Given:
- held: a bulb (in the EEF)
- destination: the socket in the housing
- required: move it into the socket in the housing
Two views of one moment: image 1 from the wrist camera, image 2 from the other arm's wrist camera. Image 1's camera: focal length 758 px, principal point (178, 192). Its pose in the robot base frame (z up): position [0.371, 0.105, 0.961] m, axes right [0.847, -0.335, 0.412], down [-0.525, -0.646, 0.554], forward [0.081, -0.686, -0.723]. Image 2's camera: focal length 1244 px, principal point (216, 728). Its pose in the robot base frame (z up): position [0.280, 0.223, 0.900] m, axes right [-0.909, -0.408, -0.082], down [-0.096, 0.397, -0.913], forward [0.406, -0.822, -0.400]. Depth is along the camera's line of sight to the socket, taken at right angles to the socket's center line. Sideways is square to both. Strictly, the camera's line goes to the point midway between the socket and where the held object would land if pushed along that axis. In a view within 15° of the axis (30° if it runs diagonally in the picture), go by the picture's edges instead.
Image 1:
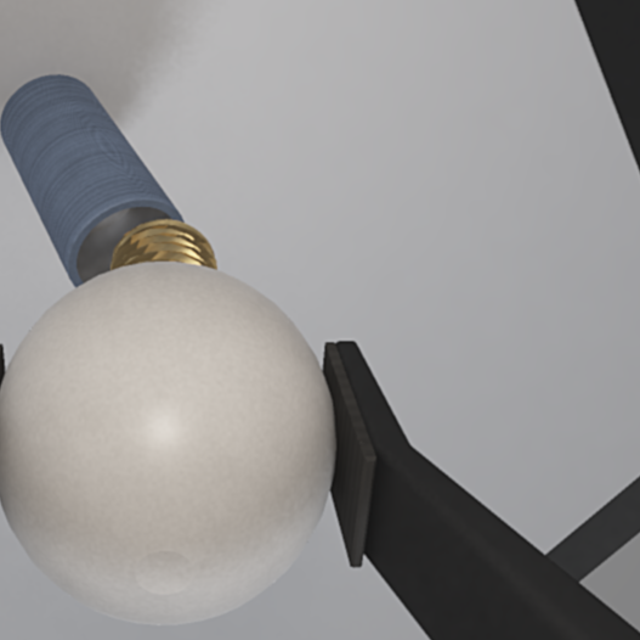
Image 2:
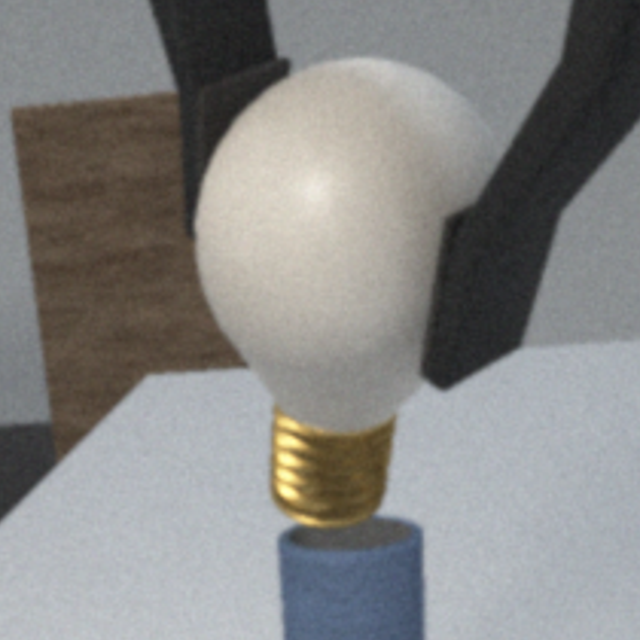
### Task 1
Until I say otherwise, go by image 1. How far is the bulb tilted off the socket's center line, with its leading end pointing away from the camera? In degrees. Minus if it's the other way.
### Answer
23

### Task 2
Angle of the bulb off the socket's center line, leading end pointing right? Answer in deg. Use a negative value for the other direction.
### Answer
15

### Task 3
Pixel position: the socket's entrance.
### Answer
(128, 251)

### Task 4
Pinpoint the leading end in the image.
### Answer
(164, 264)

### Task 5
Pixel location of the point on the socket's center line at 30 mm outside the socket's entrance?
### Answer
(178, 335)

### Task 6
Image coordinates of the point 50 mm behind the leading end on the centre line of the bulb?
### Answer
(164, 395)

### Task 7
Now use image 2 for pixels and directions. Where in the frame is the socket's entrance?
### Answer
(349, 533)

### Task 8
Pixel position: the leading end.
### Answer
(326, 493)

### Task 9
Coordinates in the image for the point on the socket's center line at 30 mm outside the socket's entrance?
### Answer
(344, 392)

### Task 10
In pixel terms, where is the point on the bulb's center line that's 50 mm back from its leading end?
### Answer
(348, 284)

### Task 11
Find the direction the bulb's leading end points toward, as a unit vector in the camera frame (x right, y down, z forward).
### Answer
[-0.01, 0.64, 0.77]

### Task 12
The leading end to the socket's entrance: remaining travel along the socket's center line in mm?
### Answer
8.2 mm

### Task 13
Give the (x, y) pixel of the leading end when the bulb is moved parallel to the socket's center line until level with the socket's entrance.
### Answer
(328, 529)

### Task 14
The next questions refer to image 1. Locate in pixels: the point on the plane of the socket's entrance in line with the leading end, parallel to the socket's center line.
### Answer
(151, 244)

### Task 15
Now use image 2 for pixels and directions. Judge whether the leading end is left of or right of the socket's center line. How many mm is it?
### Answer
left, 4.7 mm
